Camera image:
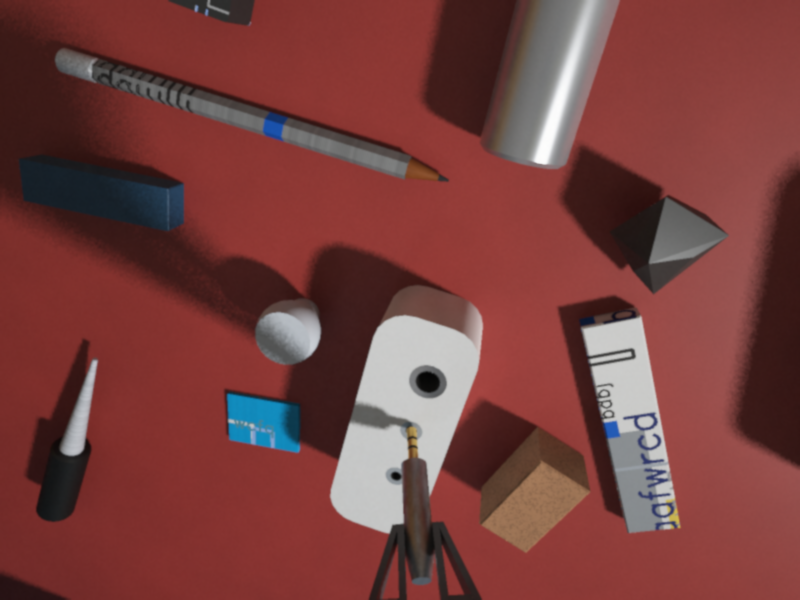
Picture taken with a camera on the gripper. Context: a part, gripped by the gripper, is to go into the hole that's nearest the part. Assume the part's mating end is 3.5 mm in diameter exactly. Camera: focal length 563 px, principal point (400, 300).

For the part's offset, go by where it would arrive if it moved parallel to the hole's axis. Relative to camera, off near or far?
Near
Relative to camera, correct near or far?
Far
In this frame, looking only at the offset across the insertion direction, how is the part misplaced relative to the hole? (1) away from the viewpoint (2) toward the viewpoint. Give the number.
2
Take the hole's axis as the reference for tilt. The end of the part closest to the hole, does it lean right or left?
It leans left.
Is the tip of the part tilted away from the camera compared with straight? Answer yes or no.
no
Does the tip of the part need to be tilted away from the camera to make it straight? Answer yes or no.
yes
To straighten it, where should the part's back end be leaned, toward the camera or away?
It should be leaned toward the camera.
